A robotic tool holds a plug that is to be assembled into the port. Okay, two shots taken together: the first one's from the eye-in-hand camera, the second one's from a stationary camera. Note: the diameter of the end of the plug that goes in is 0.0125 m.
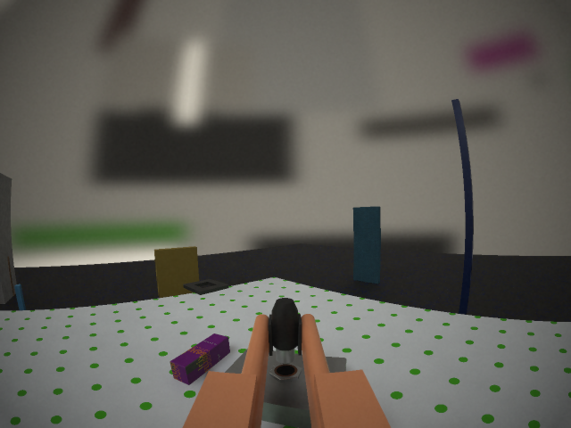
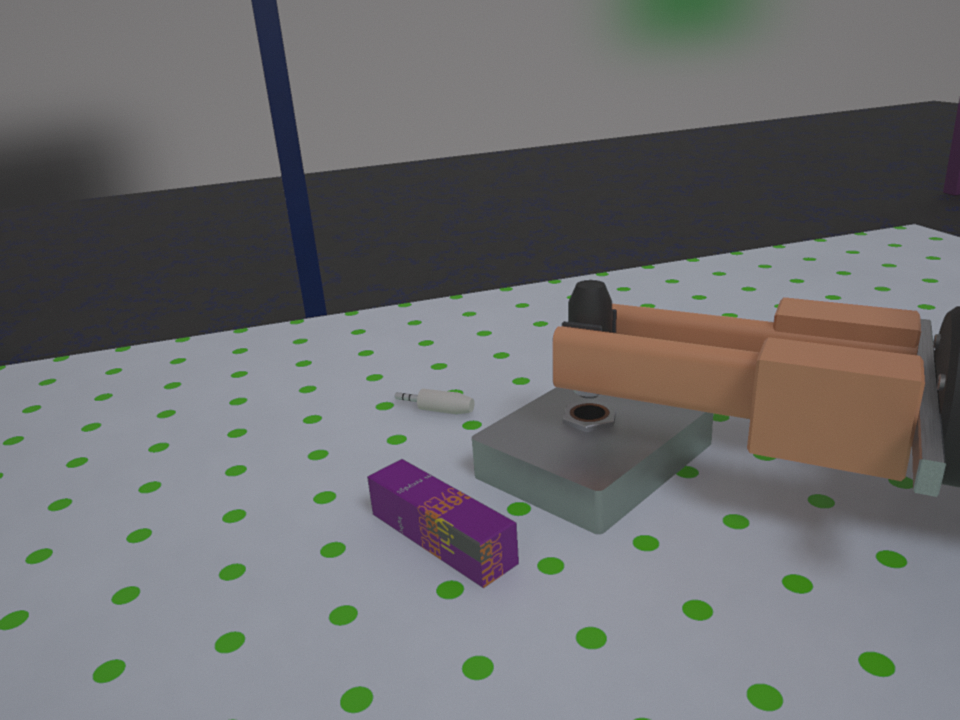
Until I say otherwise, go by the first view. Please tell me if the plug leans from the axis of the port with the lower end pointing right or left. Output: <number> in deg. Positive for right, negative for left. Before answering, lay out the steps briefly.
Lower end at [285, 360]
30 mm back along its center line: [285, 322]
If it were straight, that would be at [284, 322]
The difference has a component of 0.8 px right
At about 1.58 px/mm, that's 0.8 / 1.58 = 0.5 mm
Its tail end leans asin(0.5 / 30) = 1° that way, so its lower end points left
Answer: -1
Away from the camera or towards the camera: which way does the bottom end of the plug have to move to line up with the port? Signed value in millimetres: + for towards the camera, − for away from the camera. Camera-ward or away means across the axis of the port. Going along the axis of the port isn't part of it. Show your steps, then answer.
The first view: lower end at [285, 360], port at [285, 370]
The second view: lower end at [589, 393], port at [589, 412]
Let g be the gap along the axis, d the offset away from the first view's camera, and s the offset to the right in the first view
s ≈ 0.0 mm
In the first view it looks 6.9 mm out along the axis: 0.81 g + 0.58 d = 6.9
In the second view it looks -0.1 mm across the axis (right is positive): -0.95 d + 0.32 s = -0.1
Solving: g = 8.4 mm, d = 0.1 mm
Answer: 0.1
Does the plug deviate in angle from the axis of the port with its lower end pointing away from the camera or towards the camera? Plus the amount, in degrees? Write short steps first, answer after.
Lower end at [285, 360]
30 mm back along its center line: [285, 322]
If it were straight, that would be at [284, 322]
The difference has a component of 0.4 px towards the camera
At about 0.63 px/mm, that's 0.4 / 0.63 = 0.6 mm
Its tail end leans asin(0.6 / 30) = 1° that way, so its lower end points away from the camera
Answer: away, 1°
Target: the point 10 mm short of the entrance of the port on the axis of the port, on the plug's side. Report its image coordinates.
[285, 358]
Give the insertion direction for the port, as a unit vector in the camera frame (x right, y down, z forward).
[0.02, 1.00, -0.01]
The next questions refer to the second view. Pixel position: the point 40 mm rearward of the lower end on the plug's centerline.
[590, 297]
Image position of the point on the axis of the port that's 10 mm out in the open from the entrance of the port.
[589, 390]
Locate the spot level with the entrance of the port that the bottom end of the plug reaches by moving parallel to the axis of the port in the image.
[589, 412]
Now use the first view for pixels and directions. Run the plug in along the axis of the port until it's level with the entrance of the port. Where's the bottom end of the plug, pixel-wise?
[285, 370]
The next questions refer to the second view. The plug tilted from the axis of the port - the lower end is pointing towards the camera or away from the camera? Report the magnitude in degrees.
0°
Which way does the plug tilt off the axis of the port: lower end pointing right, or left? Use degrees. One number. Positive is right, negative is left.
-1
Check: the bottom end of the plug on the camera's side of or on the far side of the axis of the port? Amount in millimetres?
0.0 mm
